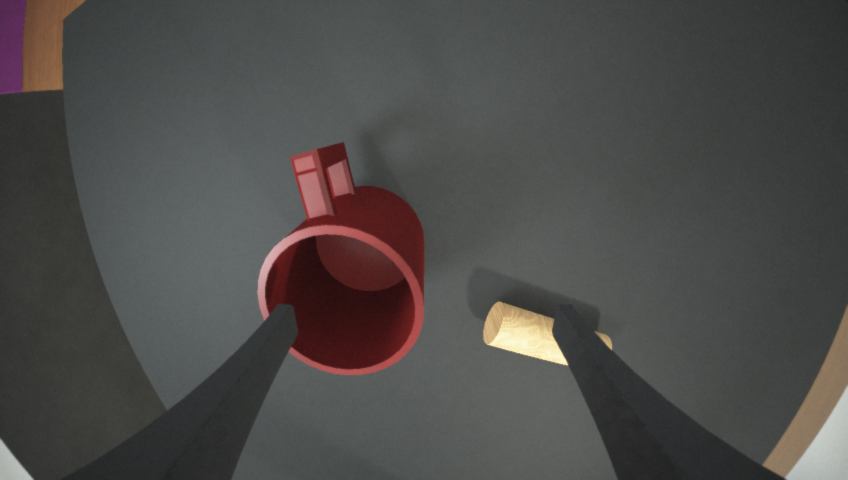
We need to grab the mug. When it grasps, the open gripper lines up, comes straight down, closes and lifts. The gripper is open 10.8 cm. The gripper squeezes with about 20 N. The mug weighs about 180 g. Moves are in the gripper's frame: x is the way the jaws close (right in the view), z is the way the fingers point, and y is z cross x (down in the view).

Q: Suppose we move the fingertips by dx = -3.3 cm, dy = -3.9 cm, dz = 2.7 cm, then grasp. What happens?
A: It's held firmly, and lifts cleanly.

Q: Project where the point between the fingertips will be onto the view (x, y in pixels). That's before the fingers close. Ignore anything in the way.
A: (349, 210)
